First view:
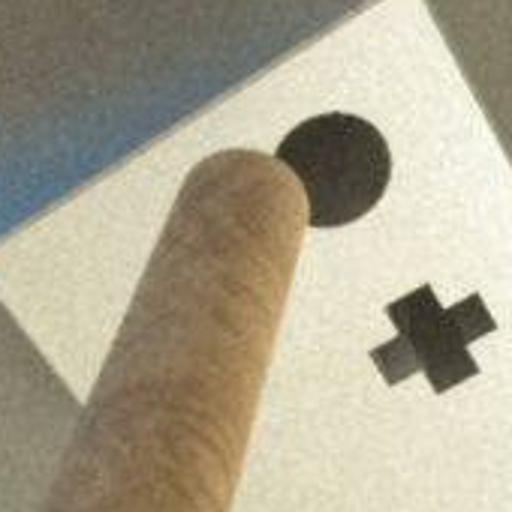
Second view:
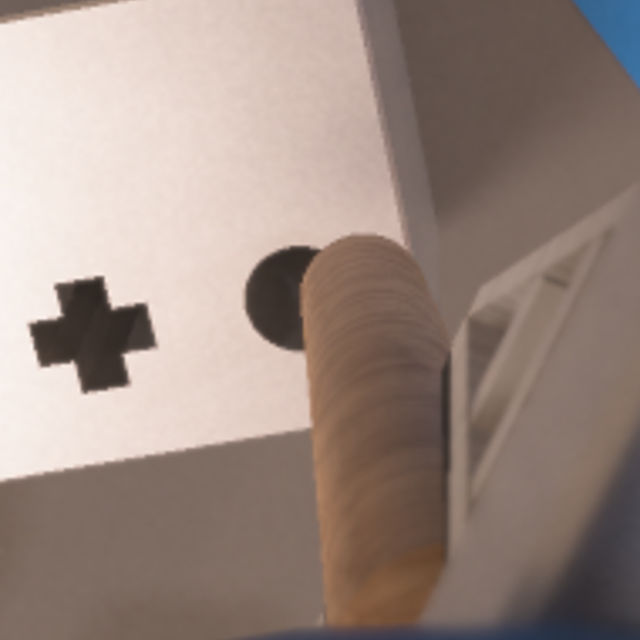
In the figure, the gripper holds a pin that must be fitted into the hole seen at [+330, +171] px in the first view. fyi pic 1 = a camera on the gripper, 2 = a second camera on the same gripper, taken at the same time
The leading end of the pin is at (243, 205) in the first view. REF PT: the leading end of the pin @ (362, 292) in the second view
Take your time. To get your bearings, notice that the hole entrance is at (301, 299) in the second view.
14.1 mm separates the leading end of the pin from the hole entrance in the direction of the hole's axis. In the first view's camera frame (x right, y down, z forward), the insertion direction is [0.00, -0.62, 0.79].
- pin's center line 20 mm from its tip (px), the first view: (203, 320)
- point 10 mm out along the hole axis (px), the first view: (345, 218)
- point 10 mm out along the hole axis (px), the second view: (293, 346)
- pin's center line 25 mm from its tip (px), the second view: (381, 369)
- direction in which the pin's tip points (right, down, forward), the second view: [-0.08, -0.06, 0.99]
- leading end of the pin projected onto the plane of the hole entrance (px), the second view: (367, 229)
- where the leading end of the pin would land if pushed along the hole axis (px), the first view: (230, 139)
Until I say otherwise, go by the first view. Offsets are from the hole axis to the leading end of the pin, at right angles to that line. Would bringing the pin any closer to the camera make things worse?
Yes
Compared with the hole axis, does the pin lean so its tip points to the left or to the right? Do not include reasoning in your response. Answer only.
right
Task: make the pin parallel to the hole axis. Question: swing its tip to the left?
yes
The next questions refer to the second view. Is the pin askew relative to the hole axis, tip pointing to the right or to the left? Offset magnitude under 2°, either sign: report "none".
left
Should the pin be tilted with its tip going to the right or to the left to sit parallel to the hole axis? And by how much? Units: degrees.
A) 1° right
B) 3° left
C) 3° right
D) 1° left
C
